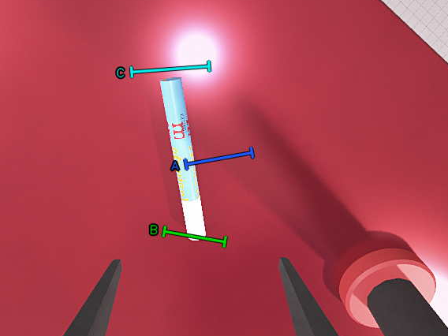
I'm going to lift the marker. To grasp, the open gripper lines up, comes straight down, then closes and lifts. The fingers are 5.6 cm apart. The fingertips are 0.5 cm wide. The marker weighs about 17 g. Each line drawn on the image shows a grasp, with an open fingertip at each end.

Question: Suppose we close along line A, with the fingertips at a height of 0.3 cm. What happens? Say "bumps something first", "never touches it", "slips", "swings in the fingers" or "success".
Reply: bumps something first
